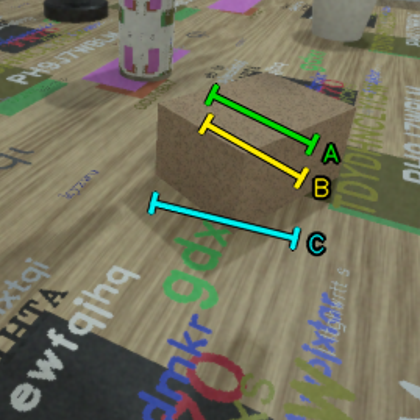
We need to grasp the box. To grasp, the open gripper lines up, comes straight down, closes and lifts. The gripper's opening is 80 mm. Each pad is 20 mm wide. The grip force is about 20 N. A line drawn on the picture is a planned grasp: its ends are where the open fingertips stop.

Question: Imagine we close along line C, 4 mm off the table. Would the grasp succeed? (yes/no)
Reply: no
